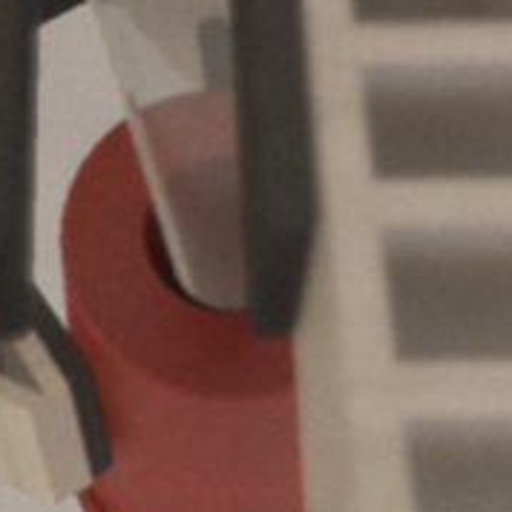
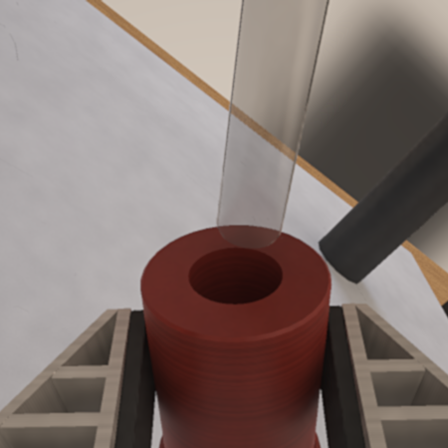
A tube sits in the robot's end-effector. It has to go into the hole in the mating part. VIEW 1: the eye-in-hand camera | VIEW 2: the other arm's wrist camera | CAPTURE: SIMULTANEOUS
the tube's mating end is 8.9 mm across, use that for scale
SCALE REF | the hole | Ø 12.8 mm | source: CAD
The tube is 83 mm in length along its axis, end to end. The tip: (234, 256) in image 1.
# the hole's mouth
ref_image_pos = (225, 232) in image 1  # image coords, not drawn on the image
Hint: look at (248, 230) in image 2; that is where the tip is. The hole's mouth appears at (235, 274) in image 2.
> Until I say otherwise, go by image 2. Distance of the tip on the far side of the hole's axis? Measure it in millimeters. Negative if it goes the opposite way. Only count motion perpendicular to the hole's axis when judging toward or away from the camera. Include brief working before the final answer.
Image 2: tip at (248, 230), hole at (235, 274)
Image 1: tip at (234, 256), hole at (225, 232)
Let g be the gap along the axis, d the offset away from image 2's camera, and s the offset to the right in image 2
s ≈ 1.8 mm
In image 2 it looks 5.9 mm out along the axis: 0.8 g + 0.6 d - 0.01 s = 5.9
In image 1 it looks -1.6 mm out along the axis: 0.45 g - 0.72 d - 0.53 s = -1.6
Solving: g = 4.6 mm, d = 3.8 mm
Answer: +3.8

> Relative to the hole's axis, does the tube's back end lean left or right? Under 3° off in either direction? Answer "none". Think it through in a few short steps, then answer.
Tip at (248, 230)
20 mm back along its center line: (271, 85)
If it were straight, that would be at (247, 81)
The difference has a component of 23.8 px right
At about 8.86 px/mm, that's 23.8 / 8.86 = 2.7 mm
Its back end leans asin(2.7 / 20) = 8° that way, so its tip points left
Answer: Right

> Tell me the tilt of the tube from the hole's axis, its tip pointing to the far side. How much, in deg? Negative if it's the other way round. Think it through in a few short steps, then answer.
If it were straight, the tube would be seen about 57° from end-on
It's seen about 55° from end-on
Its back end leans 57 - 55 = 2° to the near side, so its tip points to the far side
Answer: +2
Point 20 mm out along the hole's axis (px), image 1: (233, 98)
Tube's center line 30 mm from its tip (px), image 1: (181, 47)
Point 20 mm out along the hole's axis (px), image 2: (232, 133)
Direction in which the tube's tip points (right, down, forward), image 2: [-0.11, 0.74, 0.67]
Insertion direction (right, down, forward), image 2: [0.02, 0.78, 0.63]
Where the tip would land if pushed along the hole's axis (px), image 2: (248, 258)
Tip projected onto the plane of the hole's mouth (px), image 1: (232, 283)
